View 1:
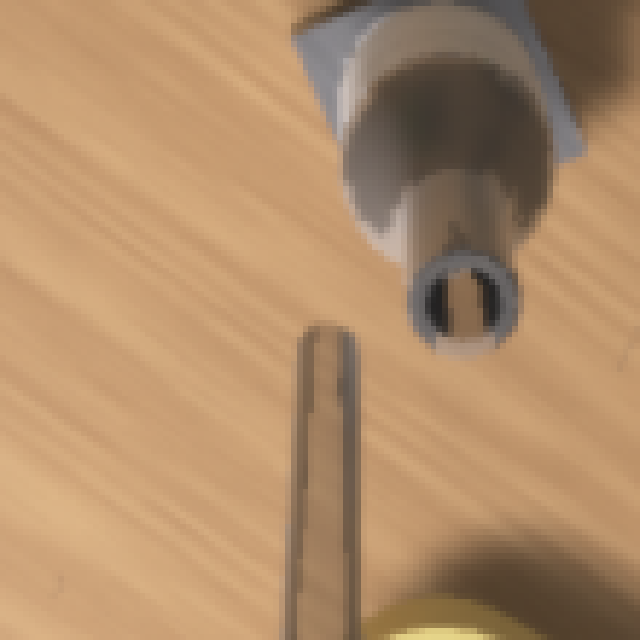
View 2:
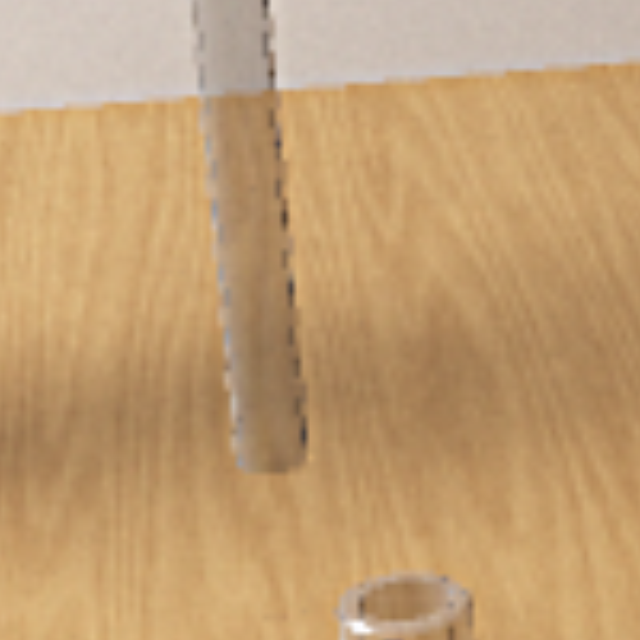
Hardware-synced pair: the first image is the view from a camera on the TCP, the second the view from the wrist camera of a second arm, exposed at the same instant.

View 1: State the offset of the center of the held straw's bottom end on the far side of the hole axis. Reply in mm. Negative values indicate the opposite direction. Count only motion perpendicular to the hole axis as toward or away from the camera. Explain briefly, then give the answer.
View 1: leading end at (327, 353), hole at (464, 304)
View 2: leading end at (272, 459), hole at (404, 600)
Let g be the gap along the axis, d the offset away from view 1's camera, and s the offset to the right in view 1
s ≈ -12.4 mm
In view 1 it looks 2.8 mm out along the axis: 0.27 g + 0.96 d + 0.07 s = 2.8
In view 2 it looks 11.7 mm out along the axis: 0.9 g - 0.3 d - 0.33 s = 11.7
Solving: g = 8.9 mm, d = 1.3 mm
Answer: 1.3
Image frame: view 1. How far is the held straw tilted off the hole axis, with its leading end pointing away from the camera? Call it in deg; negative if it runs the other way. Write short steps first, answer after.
If it were straight, the held straw would be seen about 17° from end-on
It's seen about 16° from end-on
Its rear end leans 17 - 16 = 1° towards the camera, so its leading end points away from the camera
Answer: 1
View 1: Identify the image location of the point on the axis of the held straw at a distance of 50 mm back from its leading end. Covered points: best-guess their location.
(323, 539)
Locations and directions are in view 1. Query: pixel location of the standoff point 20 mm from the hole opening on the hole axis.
(471, 369)
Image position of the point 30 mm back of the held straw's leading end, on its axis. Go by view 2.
(237, 81)
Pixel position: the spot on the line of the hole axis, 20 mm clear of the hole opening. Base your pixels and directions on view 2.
(384, 355)
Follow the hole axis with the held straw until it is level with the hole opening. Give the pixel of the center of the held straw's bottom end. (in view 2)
(283, 563)
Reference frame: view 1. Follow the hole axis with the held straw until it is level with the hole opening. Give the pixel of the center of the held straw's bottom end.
(328, 325)
